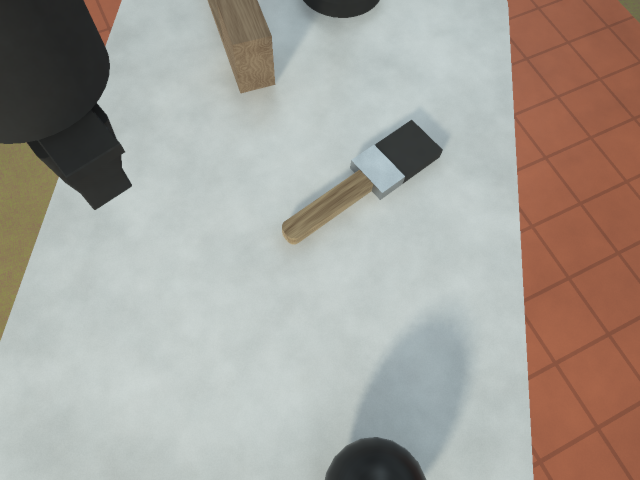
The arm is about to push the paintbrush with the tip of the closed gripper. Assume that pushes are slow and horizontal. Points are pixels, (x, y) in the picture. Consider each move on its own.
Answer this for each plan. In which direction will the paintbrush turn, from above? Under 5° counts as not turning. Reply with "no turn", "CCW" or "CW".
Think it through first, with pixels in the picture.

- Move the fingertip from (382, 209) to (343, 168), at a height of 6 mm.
Center of mass: (369, 177)
Looking along the push, its line passes 12 mm left of the center of mass.
Pushing on the left turns it clockwise.
Answer: CW

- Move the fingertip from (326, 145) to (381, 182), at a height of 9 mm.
Center of mass: (369, 177)
Looking along the push, its line passes 1 mm left of the center of mass.
That leaves almost no lever to turn it.
Answer: no turn
